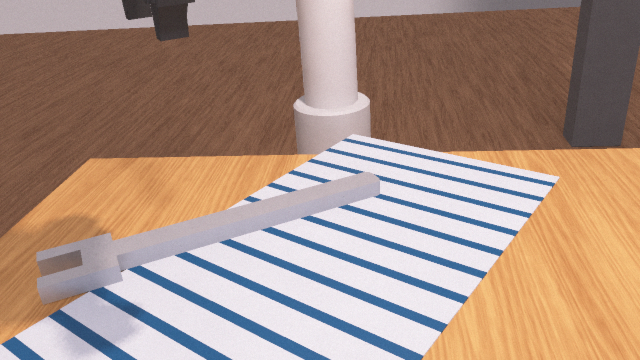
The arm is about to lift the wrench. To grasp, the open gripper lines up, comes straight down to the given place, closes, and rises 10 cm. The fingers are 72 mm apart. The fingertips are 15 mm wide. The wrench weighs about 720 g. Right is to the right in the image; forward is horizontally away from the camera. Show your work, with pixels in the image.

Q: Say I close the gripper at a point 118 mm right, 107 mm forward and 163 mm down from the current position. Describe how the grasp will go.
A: Open fingertips: (337, 168) and (381, 199)
Their height above the table: 7 mm
Way in: clear.
The fingers overlap it by 6 mm from their tips.
Width at the pads: 22 mm
Once gripped, the pads press on it head-on.
Weight: about 720 g
Center of mass: (210, 228), 135 mm horizontally from the middle of where it's gripped
That's more twist than the pads can resist.
Answer: It swings in the fingers, since they grip too far from its center of mass.
